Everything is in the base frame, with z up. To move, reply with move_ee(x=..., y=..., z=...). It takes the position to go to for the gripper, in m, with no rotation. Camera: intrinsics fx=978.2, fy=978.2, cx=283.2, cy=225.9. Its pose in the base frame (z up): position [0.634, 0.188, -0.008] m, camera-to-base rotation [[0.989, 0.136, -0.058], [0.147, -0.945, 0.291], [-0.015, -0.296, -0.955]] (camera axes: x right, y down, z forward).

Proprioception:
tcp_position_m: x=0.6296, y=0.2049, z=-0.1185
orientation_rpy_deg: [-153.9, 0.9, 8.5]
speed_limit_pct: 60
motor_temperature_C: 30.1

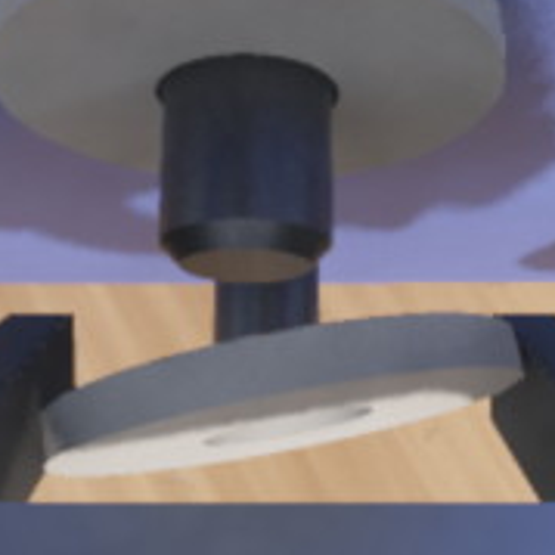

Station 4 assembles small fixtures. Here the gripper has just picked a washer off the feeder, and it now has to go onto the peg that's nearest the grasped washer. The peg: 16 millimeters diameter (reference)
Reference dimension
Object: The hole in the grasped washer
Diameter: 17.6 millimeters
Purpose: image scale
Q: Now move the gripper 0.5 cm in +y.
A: move_ee(x=0.6296, y=0.2099, z=-0.1185)
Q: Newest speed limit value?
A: 60%
